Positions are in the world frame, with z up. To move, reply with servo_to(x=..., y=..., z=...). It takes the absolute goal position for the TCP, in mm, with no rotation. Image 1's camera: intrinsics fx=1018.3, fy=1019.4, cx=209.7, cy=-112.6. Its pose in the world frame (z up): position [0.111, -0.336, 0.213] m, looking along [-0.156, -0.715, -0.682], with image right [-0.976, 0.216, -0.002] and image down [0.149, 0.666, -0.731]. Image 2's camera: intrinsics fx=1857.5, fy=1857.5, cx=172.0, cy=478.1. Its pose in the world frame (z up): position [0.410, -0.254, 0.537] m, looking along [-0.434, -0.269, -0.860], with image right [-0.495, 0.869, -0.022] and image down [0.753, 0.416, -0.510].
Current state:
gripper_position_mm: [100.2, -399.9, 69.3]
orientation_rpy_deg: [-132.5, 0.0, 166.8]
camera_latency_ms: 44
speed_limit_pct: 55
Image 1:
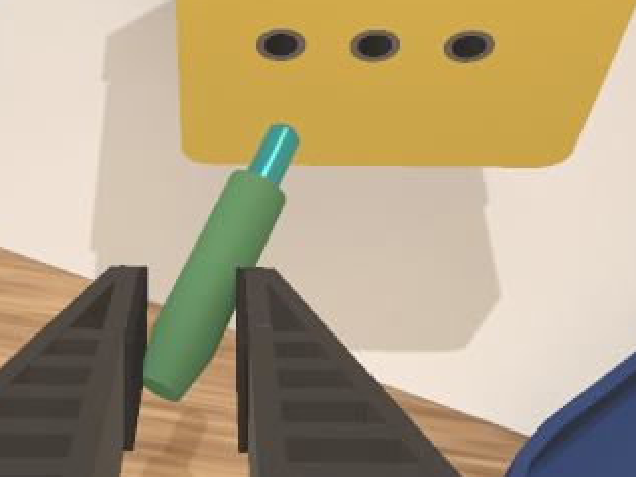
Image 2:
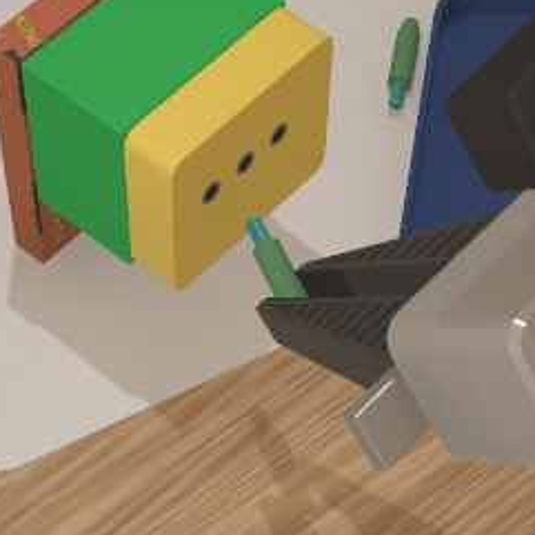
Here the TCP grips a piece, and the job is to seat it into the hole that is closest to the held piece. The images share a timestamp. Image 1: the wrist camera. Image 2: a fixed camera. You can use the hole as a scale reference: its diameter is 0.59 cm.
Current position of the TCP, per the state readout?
[100.2, -399.9, 69.3]
